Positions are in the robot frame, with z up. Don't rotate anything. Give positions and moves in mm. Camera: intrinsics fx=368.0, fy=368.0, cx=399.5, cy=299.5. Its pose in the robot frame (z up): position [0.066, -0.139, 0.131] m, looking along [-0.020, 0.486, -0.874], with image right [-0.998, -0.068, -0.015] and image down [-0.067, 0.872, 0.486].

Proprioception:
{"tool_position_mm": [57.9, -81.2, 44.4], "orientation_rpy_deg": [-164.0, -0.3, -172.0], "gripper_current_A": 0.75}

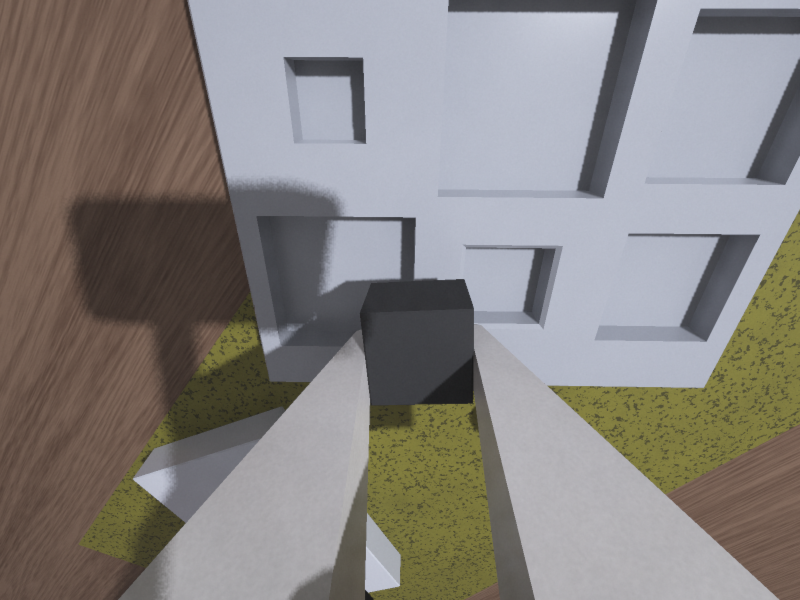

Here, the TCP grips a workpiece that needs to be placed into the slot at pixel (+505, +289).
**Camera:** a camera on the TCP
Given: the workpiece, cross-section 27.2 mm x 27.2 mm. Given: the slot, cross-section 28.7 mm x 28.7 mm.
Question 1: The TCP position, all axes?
[57.9, -81.2, 44.4]
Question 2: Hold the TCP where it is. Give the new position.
[57.9, -81.2, 44.4]
